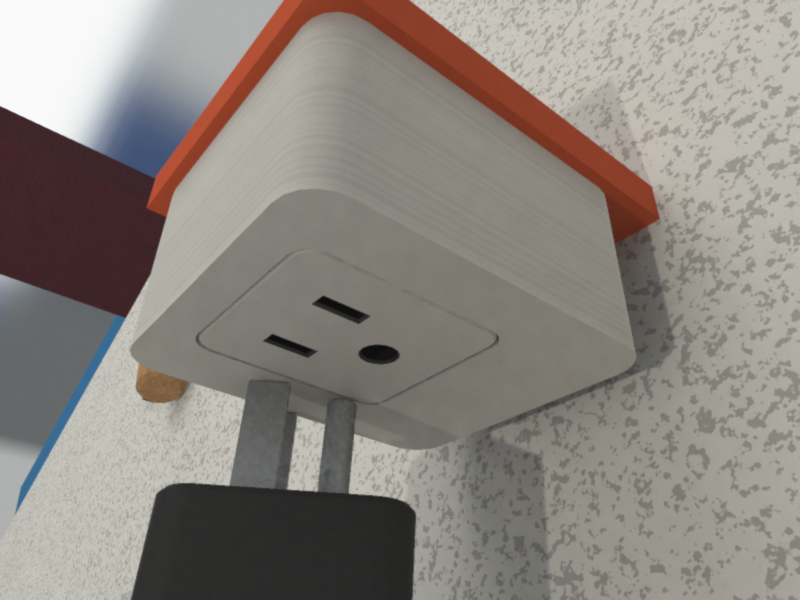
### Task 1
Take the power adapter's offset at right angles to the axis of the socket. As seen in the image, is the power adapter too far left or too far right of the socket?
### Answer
Too far left
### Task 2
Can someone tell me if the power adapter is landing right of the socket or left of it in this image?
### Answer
It's landing left of it.
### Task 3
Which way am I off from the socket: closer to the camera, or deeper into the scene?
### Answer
Deeper into the scene.
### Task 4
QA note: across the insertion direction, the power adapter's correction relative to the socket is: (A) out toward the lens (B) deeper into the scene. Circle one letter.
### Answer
A
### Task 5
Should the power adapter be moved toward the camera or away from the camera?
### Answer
toward the camera
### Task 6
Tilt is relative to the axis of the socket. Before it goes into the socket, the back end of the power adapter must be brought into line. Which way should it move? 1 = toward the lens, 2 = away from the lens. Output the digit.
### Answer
1
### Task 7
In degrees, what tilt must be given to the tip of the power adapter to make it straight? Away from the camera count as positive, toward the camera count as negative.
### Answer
+2°
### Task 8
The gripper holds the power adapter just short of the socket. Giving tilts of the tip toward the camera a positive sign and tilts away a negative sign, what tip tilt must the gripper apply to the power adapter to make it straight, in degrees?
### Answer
-2°
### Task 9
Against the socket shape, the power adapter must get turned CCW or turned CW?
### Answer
CW
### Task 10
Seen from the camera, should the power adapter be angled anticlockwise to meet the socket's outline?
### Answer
No
